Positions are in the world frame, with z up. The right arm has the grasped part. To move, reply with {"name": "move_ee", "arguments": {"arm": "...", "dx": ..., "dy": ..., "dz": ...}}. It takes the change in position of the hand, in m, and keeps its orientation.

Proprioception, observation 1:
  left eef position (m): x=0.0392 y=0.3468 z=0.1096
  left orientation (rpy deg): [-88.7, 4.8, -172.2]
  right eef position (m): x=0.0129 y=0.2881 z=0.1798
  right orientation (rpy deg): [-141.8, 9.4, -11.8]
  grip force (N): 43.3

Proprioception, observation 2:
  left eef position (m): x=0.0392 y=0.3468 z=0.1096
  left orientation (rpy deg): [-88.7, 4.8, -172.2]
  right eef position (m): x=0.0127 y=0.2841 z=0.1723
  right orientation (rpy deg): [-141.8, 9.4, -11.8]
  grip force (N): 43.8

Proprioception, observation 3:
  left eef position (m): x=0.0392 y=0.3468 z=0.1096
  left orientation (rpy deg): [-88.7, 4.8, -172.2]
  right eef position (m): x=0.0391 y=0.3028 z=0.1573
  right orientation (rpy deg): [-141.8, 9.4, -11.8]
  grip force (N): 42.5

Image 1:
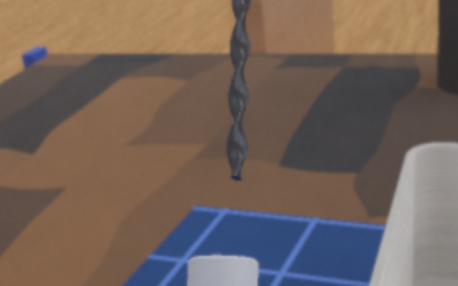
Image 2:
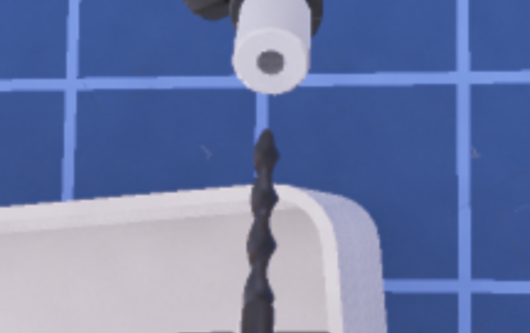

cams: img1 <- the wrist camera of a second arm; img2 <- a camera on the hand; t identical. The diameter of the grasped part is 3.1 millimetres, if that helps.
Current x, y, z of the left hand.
x=0.0392 y=0.3468 z=0.1096
